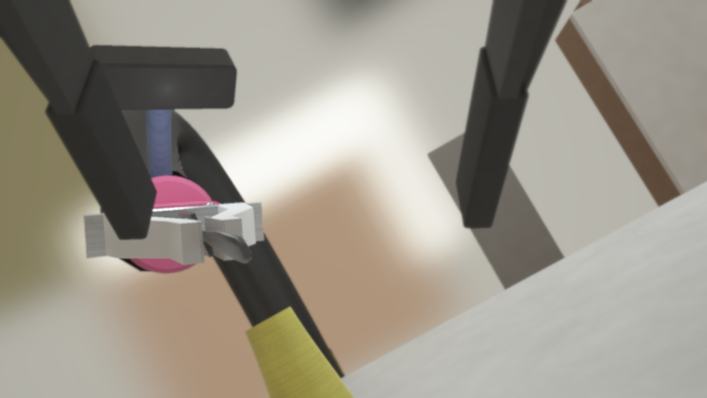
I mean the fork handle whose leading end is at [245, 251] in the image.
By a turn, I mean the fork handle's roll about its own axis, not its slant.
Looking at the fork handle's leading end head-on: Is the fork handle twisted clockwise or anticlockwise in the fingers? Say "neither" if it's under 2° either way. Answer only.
Anticlockwise
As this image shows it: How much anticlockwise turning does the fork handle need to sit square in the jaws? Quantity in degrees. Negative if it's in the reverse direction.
-21
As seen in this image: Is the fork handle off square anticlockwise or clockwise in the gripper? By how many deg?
Anticlockwise, 21°
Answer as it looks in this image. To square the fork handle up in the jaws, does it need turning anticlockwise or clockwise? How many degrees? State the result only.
Clockwise, 21°
